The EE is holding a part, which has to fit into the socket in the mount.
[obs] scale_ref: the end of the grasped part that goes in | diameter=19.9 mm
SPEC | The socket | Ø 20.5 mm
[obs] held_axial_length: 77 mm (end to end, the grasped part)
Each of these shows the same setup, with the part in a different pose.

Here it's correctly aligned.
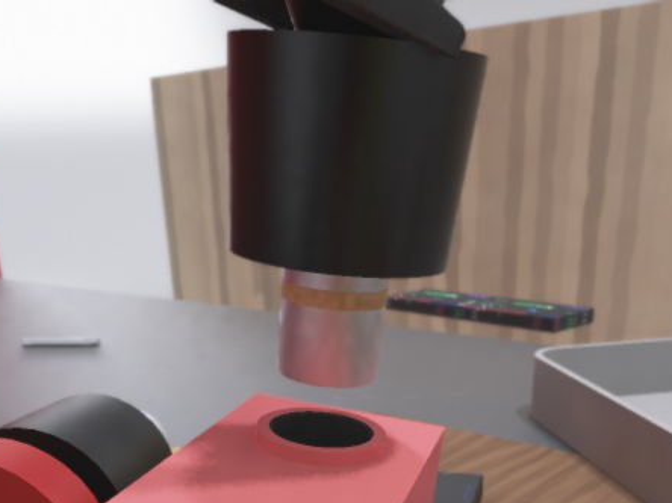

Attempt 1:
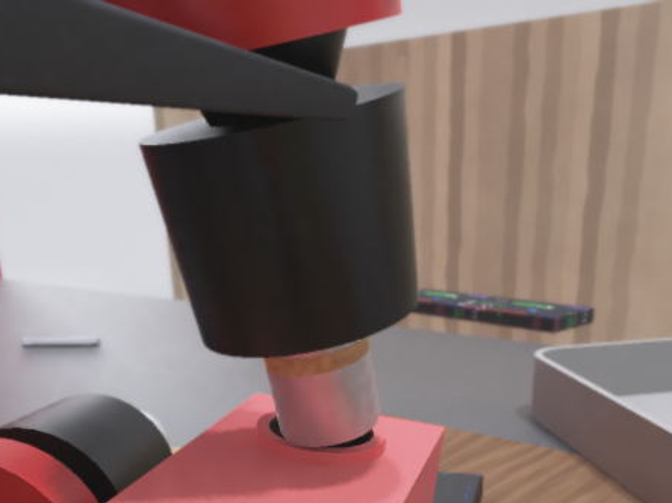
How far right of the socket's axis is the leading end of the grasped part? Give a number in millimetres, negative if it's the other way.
1.7
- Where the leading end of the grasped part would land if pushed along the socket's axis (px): (329, 437)

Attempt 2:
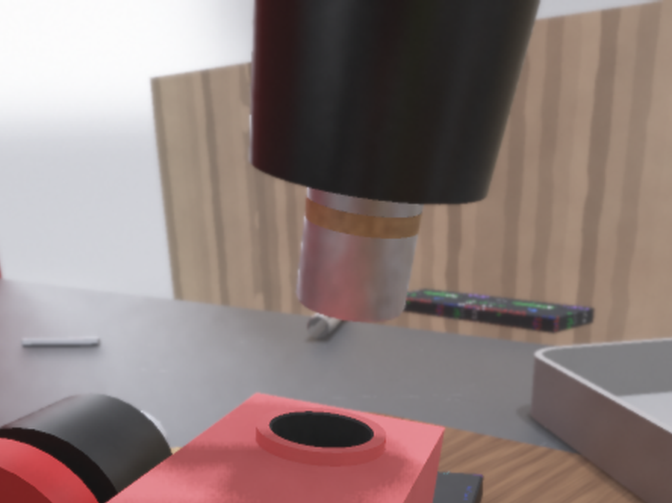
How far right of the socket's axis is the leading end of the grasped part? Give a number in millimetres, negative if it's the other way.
3.0
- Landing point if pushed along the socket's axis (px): (335, 440)
